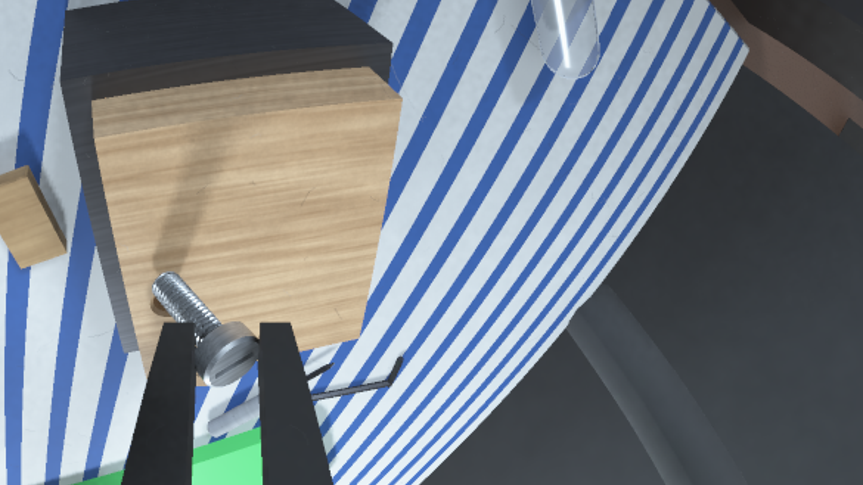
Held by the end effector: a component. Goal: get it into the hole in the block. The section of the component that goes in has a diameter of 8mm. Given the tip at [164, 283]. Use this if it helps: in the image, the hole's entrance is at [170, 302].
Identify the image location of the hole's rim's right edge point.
[187, 298]
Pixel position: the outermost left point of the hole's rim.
[154, 306]
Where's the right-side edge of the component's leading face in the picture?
[177, 275]
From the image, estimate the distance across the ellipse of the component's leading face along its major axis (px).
31 px
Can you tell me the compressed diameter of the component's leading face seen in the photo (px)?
19 px
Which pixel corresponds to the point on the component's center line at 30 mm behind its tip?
[234, 364]
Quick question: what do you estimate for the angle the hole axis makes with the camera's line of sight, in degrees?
46°
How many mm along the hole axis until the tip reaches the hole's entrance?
1.5 mm
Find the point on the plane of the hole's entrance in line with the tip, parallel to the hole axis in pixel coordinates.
[163, 278]
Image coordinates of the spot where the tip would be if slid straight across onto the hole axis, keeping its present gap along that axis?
[171, 306]
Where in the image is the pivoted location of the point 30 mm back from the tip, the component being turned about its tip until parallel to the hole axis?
[186, 379]
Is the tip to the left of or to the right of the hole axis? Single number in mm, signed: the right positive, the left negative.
-0.5
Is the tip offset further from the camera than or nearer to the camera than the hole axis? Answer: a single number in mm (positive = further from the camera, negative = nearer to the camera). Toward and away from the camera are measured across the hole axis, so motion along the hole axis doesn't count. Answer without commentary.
-8.8
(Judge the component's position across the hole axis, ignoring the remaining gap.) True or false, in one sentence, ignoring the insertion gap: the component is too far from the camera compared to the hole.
False, it is not too far from the camera.
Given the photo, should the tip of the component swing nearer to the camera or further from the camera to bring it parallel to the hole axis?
further
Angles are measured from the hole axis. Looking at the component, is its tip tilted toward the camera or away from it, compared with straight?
toward
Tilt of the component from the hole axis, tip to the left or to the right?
left
